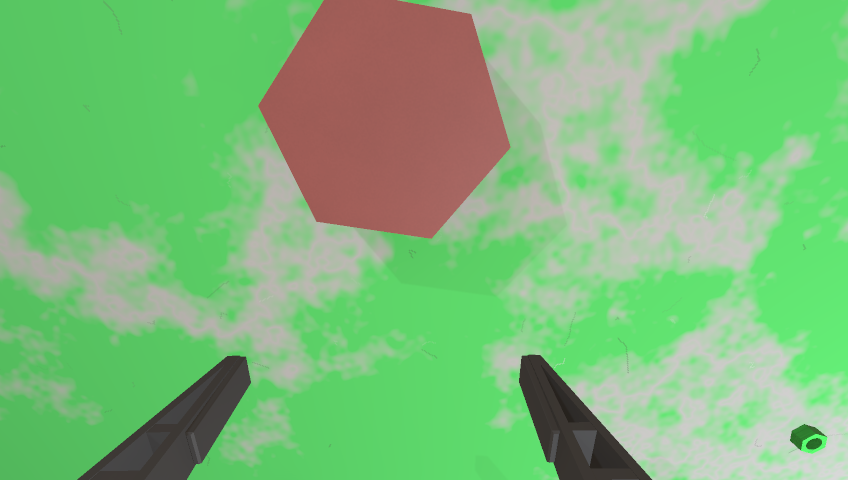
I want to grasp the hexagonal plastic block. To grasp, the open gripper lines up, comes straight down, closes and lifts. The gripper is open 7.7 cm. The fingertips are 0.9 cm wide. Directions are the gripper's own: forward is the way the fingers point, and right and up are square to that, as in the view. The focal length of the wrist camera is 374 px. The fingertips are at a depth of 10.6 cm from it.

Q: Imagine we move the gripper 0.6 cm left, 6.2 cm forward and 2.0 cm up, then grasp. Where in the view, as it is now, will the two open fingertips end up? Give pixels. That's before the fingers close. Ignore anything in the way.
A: (290, 232) and (472, 232)

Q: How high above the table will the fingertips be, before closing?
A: 1.0 cm

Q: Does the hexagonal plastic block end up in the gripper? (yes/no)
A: no
